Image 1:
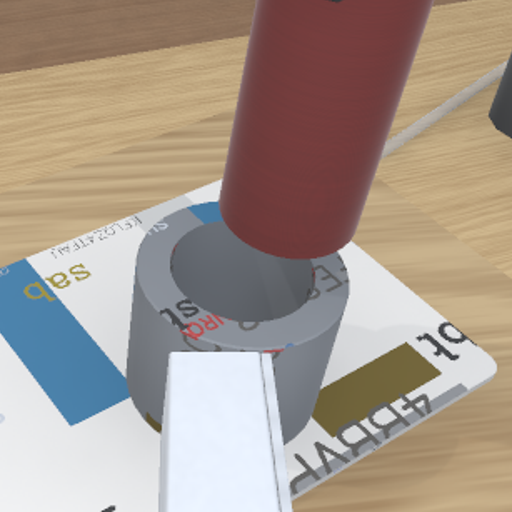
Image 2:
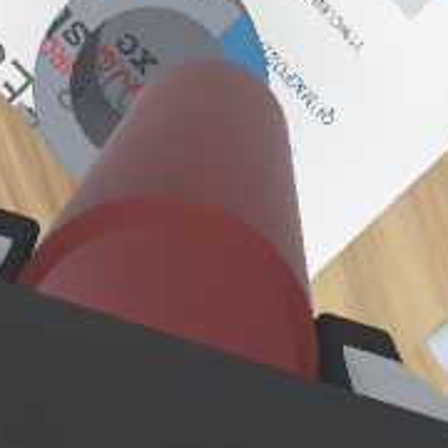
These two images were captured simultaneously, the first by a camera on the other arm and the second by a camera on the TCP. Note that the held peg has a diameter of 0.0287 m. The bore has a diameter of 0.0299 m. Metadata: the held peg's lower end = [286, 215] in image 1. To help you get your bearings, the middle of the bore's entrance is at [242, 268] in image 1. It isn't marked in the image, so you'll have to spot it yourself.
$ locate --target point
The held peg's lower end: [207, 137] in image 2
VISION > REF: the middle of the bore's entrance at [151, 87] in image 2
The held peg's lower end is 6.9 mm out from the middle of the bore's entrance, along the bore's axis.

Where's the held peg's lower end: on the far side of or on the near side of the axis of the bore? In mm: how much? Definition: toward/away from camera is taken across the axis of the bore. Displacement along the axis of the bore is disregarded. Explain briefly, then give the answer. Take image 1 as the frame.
Leading end at [286, 215], bore at [242, 268]
Gap along the axis ≈ 6.9 mm
Pushed straight in, it lands at [280, 240]
Its miss has a component of 35.2 px to the far side
Scale that way ≈ 3.2 px/mm
Offset = 35.2 / 3.2 = 11.0 mm
Answer: 11.0 mm to the far side
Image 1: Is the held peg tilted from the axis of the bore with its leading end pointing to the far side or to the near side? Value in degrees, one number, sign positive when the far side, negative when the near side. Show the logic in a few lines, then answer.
If it were straight, the held peg would be seen about 50° from end-on
It's seen about 48° from end-on
Its tail end leans 50 - 48 = 2° to the near side, so its leading end points to the far side
Answer: 2
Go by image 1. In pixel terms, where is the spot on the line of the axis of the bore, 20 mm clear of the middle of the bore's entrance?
[257, 193]
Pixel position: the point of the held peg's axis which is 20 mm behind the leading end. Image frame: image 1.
[305, 141]
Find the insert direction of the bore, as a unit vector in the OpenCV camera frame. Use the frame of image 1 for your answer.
[-0.04, 0.73, 0.68]
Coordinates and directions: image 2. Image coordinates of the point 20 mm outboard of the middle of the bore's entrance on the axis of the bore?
[141, 112]
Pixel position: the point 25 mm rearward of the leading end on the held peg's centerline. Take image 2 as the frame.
[196, 184]
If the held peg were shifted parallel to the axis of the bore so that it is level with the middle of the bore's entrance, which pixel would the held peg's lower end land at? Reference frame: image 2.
[207, 127]
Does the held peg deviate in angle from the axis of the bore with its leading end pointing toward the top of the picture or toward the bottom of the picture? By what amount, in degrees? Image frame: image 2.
1° up
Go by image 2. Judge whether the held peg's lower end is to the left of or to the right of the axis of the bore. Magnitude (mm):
10.4 mm right
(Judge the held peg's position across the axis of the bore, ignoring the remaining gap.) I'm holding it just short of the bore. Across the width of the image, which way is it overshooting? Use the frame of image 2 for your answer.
To the right.
